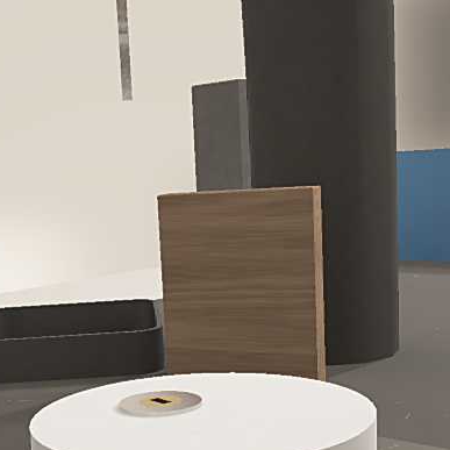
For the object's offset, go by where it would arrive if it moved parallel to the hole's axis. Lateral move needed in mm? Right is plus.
4.1 mm

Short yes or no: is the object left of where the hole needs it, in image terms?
Yes

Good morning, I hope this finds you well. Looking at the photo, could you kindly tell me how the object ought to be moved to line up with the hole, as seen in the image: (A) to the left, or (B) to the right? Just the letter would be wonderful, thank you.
B

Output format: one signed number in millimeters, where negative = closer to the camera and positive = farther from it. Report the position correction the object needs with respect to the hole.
14.8

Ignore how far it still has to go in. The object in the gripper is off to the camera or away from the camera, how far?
To the camera, 14.8 mm.

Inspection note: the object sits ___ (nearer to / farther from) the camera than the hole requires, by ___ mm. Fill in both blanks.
Nearer to, 14.8 mm
